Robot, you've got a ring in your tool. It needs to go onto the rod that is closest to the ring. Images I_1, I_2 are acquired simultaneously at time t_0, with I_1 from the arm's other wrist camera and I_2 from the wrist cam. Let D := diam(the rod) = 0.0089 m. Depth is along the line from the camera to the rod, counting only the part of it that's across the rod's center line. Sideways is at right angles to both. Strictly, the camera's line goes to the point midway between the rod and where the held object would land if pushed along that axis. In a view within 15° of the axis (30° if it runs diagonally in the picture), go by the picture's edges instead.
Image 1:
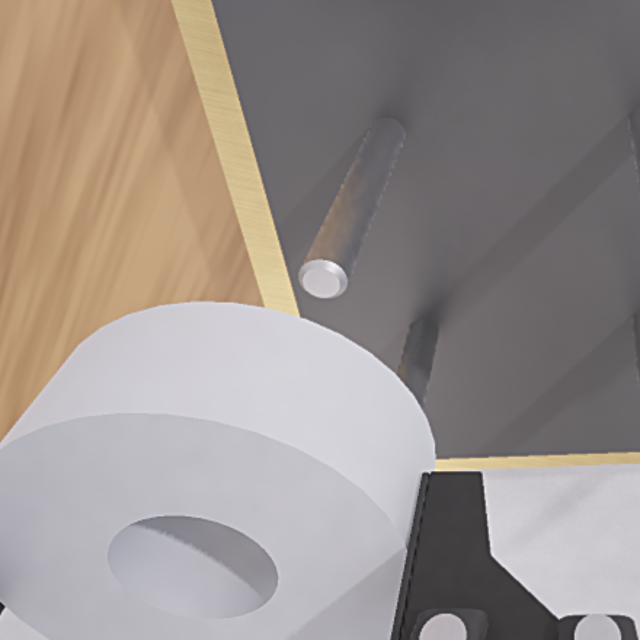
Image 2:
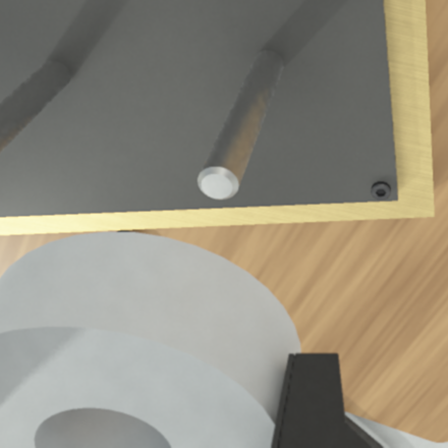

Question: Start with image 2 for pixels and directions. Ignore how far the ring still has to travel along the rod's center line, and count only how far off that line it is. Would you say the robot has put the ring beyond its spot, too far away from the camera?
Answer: Yes
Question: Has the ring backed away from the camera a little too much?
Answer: Yes
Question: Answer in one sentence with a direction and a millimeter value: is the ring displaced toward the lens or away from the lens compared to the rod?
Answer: It is displaced 3.5 mm away from the lens.
